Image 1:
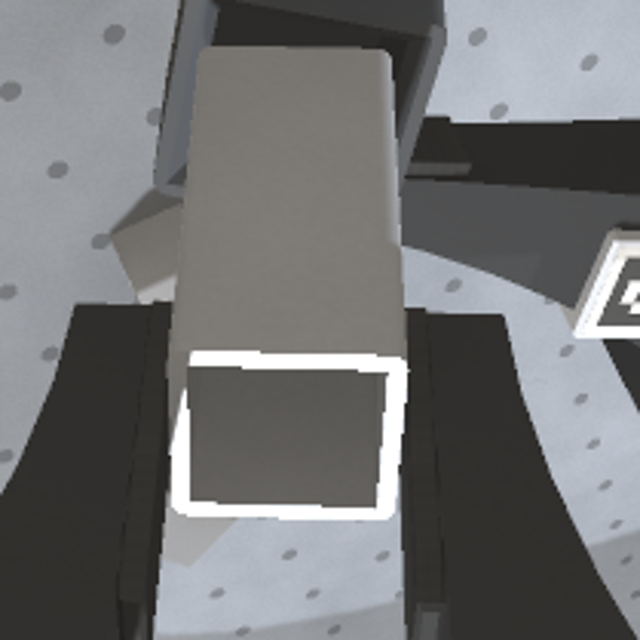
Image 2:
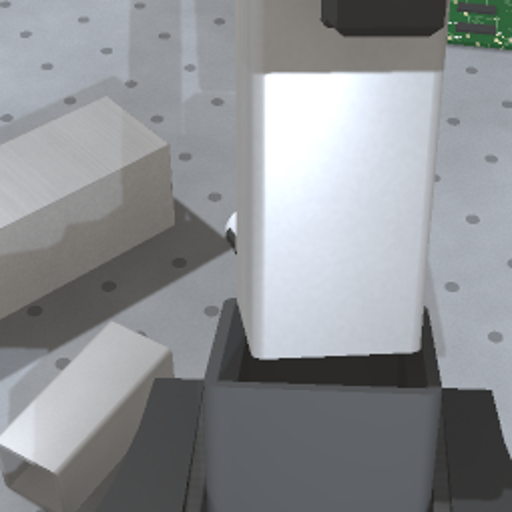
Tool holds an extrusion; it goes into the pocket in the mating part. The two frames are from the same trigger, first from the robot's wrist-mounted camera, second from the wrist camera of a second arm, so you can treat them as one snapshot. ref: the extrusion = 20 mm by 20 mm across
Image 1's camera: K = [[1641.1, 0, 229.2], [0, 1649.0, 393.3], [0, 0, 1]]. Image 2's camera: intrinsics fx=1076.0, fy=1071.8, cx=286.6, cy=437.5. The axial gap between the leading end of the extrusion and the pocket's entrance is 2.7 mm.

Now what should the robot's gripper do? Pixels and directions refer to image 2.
Twist the extrusion 10.6° clockwise, as seen from its tail end. Then slide it straight in.

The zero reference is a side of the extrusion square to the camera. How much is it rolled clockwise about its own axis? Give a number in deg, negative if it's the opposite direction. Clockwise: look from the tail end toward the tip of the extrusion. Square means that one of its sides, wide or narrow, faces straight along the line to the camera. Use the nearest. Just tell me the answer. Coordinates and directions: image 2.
-10.6
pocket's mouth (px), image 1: (294, 113)
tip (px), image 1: (292, 128)
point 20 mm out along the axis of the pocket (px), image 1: (290, 228)
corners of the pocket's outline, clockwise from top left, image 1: (218, 15), (409, 50), (363, 204), (186, 172)
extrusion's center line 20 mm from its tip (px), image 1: (290, 245)
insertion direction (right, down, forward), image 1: [0.04, -0.69, 0.72]
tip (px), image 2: (324, 321)
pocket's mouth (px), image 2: (324, 341)
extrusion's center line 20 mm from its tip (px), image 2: (330, 160)
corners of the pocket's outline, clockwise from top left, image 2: (249, 307), (401, 313), (410, 380), (235, 374)
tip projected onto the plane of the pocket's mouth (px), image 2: (323, 341)
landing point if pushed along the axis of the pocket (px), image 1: (293, 114)

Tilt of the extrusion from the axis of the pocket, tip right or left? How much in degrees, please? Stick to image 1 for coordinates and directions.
0.2° left

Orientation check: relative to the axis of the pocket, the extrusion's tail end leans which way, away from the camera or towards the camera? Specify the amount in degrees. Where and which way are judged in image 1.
0.0°
